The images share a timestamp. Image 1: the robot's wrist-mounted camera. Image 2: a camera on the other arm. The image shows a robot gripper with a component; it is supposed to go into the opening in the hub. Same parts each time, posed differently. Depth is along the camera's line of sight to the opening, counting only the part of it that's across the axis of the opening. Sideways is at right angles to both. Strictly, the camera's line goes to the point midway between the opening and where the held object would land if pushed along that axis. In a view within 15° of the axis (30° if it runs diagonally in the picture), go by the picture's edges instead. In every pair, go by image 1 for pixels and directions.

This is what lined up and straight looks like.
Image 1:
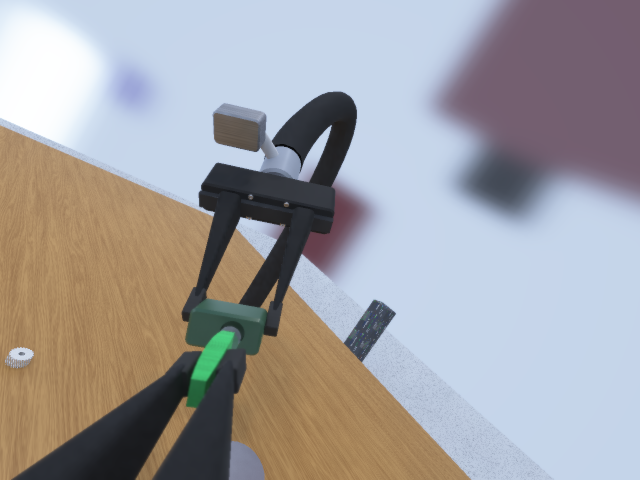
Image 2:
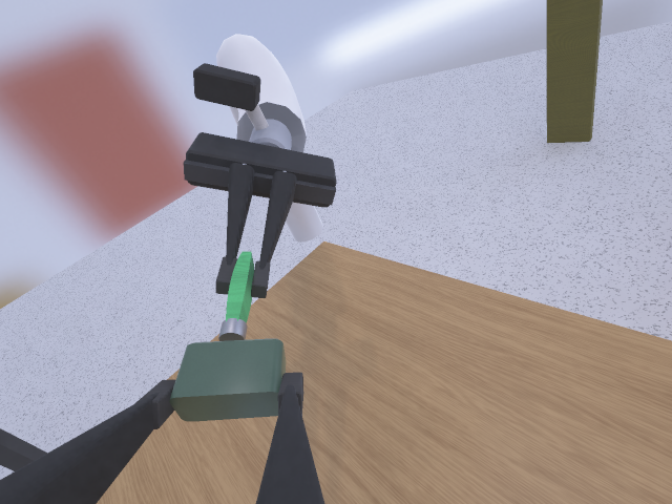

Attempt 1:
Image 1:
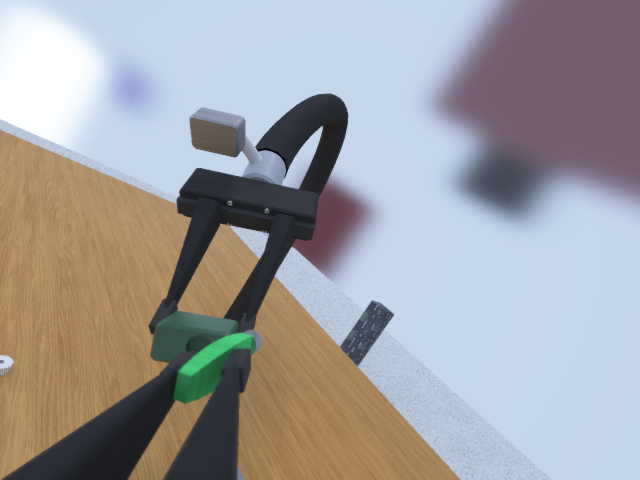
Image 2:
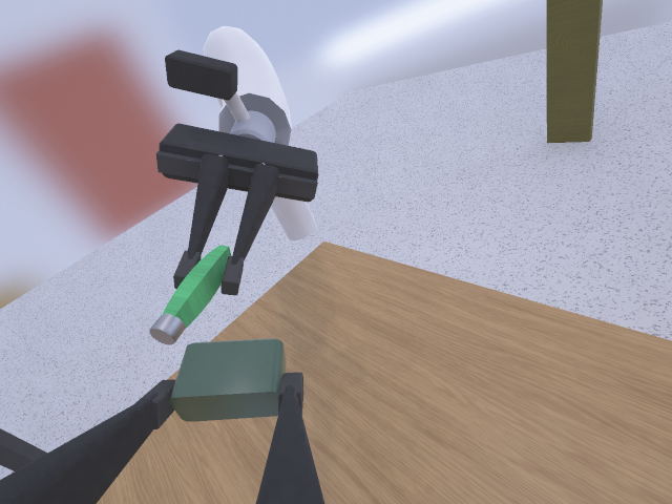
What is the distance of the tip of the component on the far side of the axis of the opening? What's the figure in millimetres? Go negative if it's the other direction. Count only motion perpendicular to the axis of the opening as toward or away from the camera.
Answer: -19.6
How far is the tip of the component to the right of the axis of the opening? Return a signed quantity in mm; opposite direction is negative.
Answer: 24.3
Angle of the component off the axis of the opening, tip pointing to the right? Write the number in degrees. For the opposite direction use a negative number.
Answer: 17
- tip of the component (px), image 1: [252, 340]
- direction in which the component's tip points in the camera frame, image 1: [0.21, 0.03, 0.98]

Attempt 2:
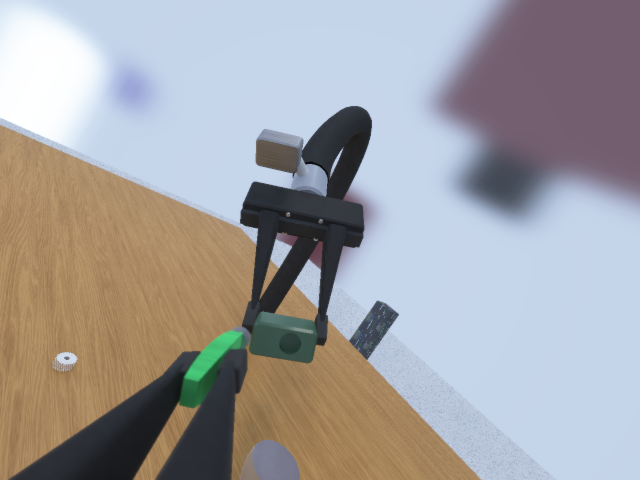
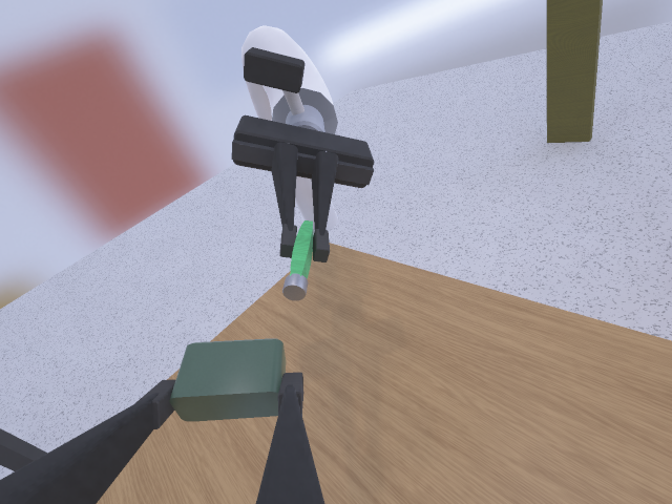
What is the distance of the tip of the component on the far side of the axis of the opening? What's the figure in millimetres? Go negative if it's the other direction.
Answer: -8.1
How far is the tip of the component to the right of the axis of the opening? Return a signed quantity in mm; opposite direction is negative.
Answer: -31.4
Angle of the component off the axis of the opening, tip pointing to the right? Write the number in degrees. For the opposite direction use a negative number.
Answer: 8
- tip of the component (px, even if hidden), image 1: [239, 337]
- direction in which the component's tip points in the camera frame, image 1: [0.05, -0.03, 1.00]

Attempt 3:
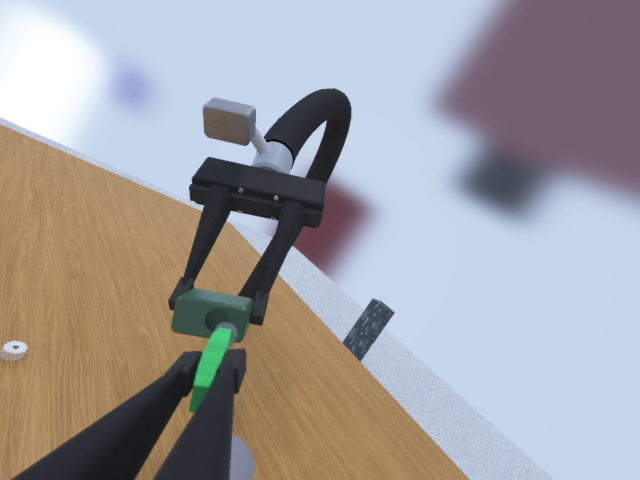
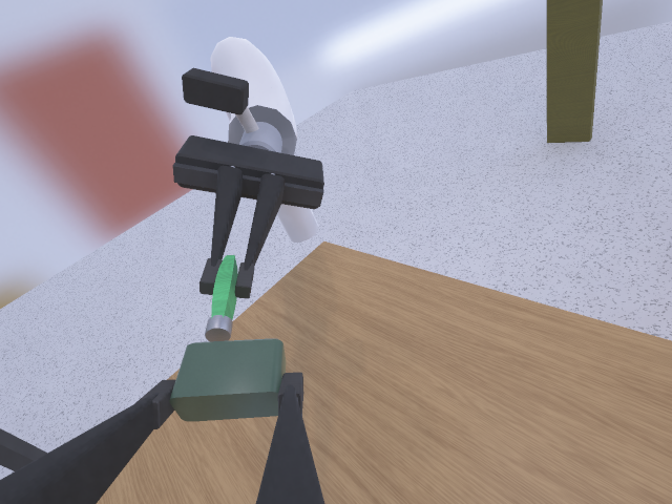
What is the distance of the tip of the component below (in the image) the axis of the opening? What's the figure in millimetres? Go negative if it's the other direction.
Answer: 3.7
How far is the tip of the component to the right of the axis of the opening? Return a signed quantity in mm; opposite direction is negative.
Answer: 7.6
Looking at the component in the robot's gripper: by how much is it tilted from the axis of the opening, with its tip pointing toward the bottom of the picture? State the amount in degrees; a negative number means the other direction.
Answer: -5
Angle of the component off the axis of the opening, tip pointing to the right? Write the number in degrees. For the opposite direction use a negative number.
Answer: -3
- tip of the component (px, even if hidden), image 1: [225, 332]
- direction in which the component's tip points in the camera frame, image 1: [-0.14, -0.11, 0.98]

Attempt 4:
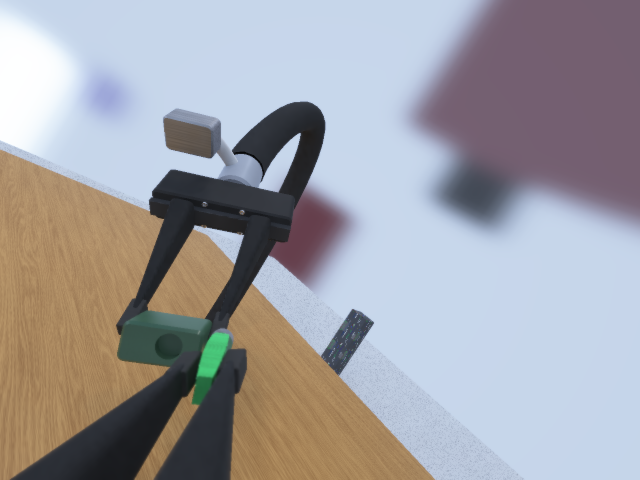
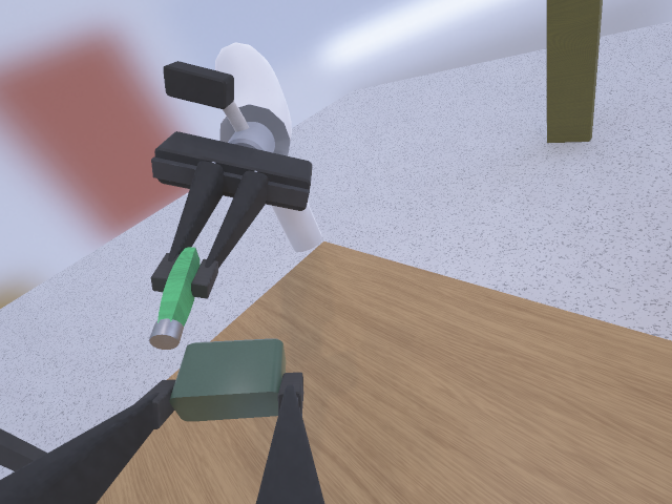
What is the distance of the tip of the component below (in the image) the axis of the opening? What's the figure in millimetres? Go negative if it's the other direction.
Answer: -3.0
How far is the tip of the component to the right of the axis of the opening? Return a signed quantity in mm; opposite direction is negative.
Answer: 29.5
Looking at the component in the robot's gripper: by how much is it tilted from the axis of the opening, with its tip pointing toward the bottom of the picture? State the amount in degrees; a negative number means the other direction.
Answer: 0
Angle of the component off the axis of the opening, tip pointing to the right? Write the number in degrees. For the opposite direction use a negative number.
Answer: -2
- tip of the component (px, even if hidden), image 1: [222, 339]
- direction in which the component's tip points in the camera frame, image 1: [-0.19, 0.00, 0.98]

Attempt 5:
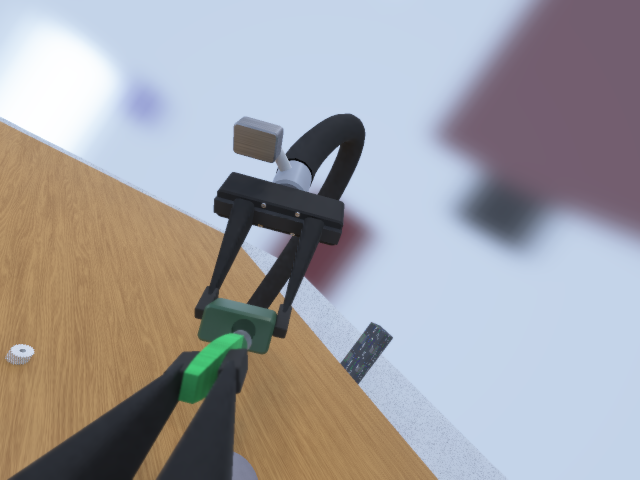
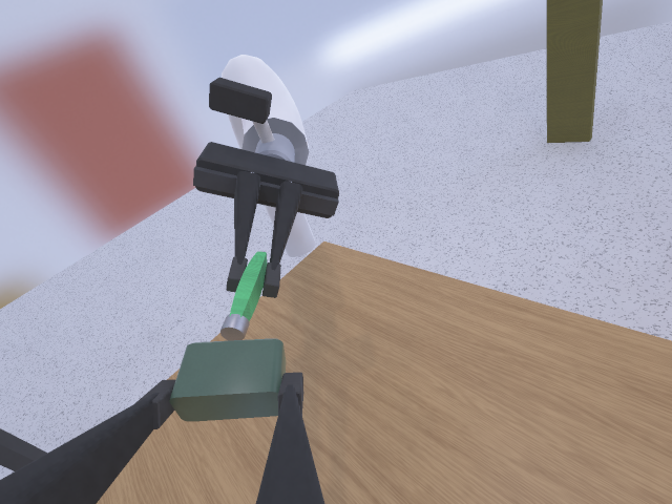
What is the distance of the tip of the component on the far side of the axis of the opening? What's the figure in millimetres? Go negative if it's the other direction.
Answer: 2.2
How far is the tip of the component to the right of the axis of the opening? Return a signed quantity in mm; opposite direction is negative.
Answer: 1.7
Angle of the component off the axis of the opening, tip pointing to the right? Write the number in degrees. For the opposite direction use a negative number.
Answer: 8
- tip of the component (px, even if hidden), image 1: [240, 341]
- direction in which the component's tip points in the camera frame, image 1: [0.07, 0.04, 1.00]
